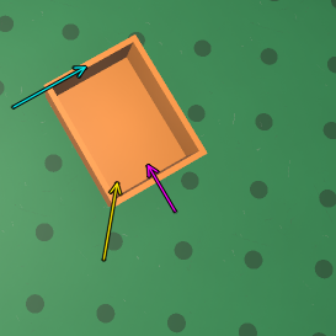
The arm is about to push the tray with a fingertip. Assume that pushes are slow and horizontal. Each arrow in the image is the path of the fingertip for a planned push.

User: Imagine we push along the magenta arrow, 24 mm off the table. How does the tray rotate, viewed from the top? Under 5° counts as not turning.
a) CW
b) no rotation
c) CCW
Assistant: b
